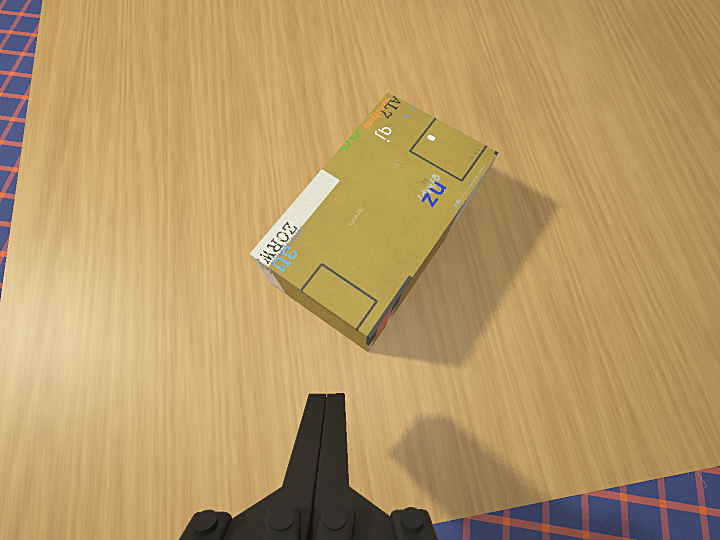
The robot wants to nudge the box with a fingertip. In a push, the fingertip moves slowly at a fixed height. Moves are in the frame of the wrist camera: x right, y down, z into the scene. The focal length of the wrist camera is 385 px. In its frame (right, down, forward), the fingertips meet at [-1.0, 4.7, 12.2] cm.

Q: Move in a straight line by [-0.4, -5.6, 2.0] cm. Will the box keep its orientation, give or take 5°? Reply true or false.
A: false

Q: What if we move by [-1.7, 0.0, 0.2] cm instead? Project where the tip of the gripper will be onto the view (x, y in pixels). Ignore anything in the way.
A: [275, 417]

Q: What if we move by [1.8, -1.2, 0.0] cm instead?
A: [385, 380]

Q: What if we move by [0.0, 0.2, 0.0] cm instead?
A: [327, 426]

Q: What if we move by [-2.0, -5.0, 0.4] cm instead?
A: [268, 262]
